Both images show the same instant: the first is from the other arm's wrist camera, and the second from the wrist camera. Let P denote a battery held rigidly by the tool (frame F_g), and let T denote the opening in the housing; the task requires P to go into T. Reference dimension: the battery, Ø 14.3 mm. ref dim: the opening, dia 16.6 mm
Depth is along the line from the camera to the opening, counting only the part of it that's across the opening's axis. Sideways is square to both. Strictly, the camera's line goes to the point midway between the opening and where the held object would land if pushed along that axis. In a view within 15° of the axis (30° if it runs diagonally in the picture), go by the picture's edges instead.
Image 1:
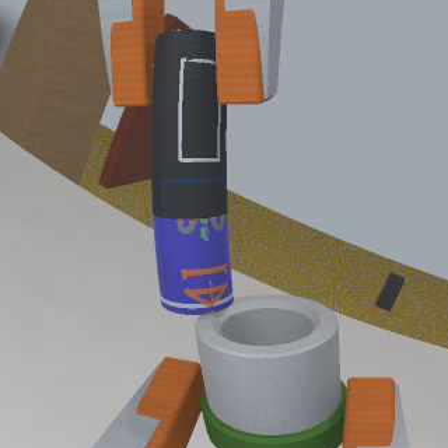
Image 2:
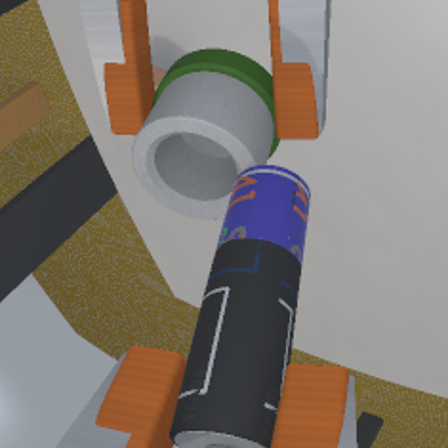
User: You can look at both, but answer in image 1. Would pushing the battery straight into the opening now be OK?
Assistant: No. Swing the battery's rear end 2.4° to the near side, pivoting on its tip. Shift the battery 12.4 mm right and 8.8 mm to the near side. Then slide it straight in.
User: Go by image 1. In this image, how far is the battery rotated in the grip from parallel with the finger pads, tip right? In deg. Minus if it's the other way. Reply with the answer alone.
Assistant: 0.7
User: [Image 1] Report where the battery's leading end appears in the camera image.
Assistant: [197, 302]
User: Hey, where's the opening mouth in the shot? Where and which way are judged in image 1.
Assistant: [266, 320]
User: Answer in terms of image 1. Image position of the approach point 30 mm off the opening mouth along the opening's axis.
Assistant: [258, 149]
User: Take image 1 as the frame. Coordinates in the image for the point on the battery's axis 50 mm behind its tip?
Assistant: [192, 38]
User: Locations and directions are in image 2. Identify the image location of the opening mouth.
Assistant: [193, 173]
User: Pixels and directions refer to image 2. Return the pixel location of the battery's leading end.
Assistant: [272, 191]
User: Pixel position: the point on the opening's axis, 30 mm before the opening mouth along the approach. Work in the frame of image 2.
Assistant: [143, 298]
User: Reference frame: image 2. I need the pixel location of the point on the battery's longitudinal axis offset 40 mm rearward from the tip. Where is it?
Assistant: [234, 386]
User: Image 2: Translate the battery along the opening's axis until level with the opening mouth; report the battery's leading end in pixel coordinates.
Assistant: [272, 190]
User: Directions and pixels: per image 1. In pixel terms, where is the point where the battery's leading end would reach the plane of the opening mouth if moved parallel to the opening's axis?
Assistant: [197, 304]
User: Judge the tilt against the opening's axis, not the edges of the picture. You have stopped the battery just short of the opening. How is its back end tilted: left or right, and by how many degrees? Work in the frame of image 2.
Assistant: Right, 1.5°
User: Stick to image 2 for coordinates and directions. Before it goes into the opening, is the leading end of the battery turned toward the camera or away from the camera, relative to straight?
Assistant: toward
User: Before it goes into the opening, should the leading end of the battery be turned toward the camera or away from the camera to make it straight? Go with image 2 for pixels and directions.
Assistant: away
